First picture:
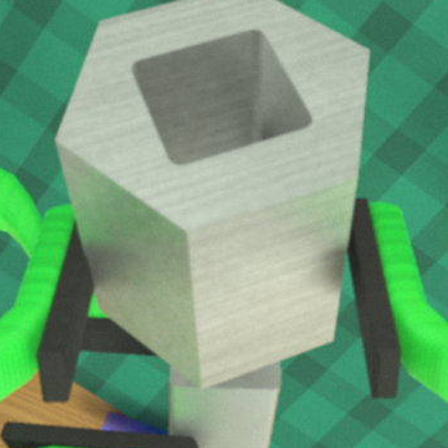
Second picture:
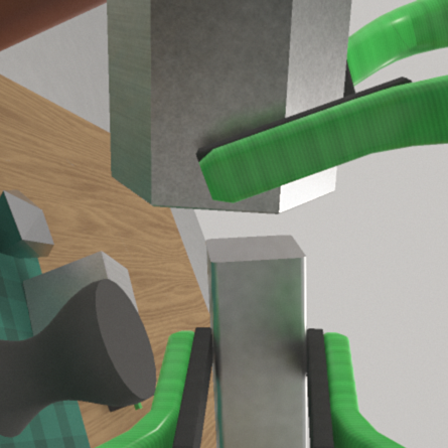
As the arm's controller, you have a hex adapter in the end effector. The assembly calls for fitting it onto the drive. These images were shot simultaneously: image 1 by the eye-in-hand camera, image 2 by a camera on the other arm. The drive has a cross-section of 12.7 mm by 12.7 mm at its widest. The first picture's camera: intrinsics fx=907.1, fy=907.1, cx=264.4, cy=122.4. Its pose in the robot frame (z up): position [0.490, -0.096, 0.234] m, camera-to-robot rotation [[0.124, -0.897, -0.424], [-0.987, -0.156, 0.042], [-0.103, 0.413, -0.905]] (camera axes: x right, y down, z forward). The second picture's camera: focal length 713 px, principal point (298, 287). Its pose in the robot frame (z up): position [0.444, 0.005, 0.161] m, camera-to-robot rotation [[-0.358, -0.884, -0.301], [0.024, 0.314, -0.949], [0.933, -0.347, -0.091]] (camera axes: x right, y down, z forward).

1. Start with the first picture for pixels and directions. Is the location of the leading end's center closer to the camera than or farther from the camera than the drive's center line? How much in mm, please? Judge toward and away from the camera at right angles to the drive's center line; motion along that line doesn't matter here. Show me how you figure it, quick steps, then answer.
The first picture: leading end at (226, 267), drive at (226, 338)
The second picture: leading end at (223, 185), drive at (253, 247)
Let g be the gap along the axis, d the offset away from the first picture's camera, and s the offset to the right in the first picture
s ≈ -0.8 mm
In the first picture it looks 7.9 mm out along the axis: 0.51 g + 0.86 d + 0.01 s = 7.9
In the second picture it looks 8.4 mm out along the axis: 0.97 g - 0.01 d + 0.26 s = 8.4
Solving: g = 8.9 mm, d = 3.9 mm
Final answer: farther, 3.9 mm
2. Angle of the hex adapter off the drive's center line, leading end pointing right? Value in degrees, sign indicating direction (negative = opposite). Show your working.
Leading end at (226, 267)
20 mm back along its center line: (222, 159)
If it were straight, that would be at (236, 149)
The difference has a component of 13.0 px left
At about 10.22 px/mm, that's 13.0 / 10.22 = 1.3 mm
Its tail end leans asin(1.3 / 20) = 4° that way, so its leading end points right
Final answer: 4
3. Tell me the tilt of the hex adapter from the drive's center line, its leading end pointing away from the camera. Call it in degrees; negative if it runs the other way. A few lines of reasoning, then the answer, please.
If it were straight, the hex adapter would be seen about 35° from end-on
It's seen about 31° from end-on
Its tail end leans 35 - 31 = 4° closer to the camera, so its leading end points farther from the camera
Final answer: 4
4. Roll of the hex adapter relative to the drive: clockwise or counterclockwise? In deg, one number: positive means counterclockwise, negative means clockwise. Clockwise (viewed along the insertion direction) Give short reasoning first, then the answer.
Across its leading end, its midline runs from (107, 307) to (337, 229)
Matched to the drive, that would run from (103, 267) to (348, 267)
So it's rolled about 21° counterclockwise
Final answer: 21
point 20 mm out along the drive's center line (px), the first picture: (236, 236)
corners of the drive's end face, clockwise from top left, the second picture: (205, 239), (291, 234), (307, 257), (210, 262)
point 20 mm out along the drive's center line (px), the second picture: (249, 99)
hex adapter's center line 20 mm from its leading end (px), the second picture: (228, 26)
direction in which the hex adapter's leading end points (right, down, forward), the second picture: [-0.07, 0.93, 0.36]
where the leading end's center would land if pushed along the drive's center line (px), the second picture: (226, 250)
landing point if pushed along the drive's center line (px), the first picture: (222, 310)
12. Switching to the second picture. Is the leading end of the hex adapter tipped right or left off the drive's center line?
left
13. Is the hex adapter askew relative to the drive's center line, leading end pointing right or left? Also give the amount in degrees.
left, 4 degrees
